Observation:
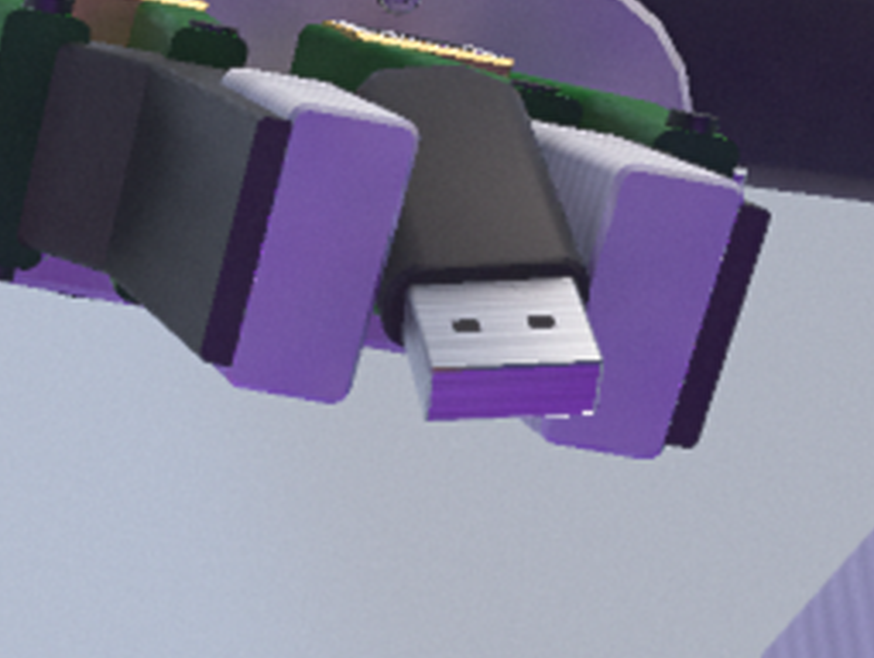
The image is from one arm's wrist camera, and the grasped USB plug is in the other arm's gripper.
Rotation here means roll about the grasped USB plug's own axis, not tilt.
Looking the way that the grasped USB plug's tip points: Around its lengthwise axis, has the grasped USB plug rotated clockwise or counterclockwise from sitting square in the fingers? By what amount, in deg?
Clockwise, 15 deg
